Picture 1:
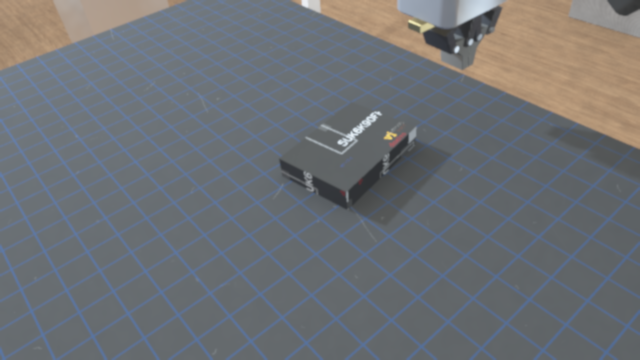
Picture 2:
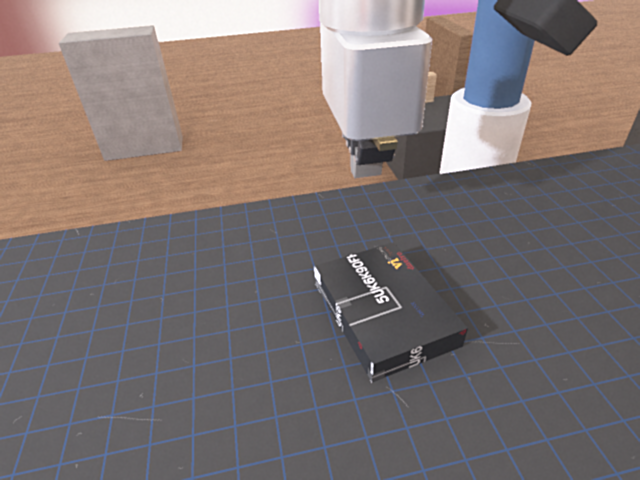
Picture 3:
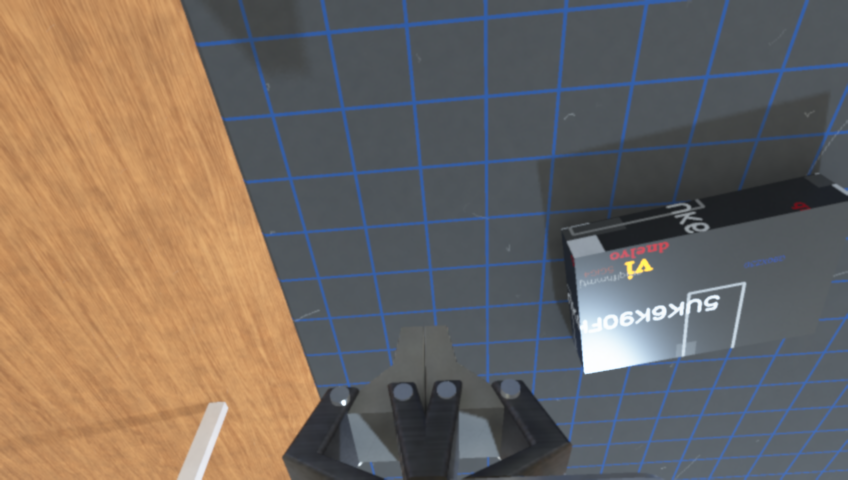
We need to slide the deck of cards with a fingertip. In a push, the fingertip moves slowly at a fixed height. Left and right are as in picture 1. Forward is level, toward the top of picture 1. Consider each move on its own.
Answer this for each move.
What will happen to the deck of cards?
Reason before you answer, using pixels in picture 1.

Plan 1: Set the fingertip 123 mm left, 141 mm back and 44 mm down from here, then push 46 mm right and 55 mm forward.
Center of mass: (349, 151)
Path: (299, 248) to (365, 185)
Looking along the push, its line passes 30 mm right of the center of mass.
Pushing on the right turns it counterclockwise.
Answer: It slides, and turns counterclockwise by about 25° (seen from above).

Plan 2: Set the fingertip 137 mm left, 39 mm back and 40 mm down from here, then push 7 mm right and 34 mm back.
Center of mass: (349, 151)
Path: (285, 145) to (292, 173)
Looking along the push, its line passes 46 mm right of the center of mass.
Pushing on the right turns it counterclockwise.
Answer: It slides, and turns counterclockwise by about 25° (seen from above).

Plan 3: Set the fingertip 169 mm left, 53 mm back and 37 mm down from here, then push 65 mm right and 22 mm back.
Center of mass: (349, 151)
Path: (242, 156) to (328, 169)
Looking along the push, its line passes 27 mm right of the center of mass.
Pushing on the right turns it counterclockwise.
Answer: It slides, and turns counterclockwise by about 40° (seen from above).

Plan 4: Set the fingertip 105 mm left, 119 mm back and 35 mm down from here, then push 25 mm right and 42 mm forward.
Center of mass: (349, 151)
Path: (326, 212) to (360, 167)
Looking along the push, its line passes 18 mm right of the center of mass.
Pushing on the right turns it counterclockwise.
Answer: It slides, and turns counterclockwise by about 15° (seen from above).
